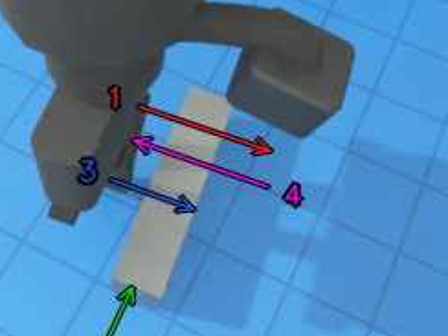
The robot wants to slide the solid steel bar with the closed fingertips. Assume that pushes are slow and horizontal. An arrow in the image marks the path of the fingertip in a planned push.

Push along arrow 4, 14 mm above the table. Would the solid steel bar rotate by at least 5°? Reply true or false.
true
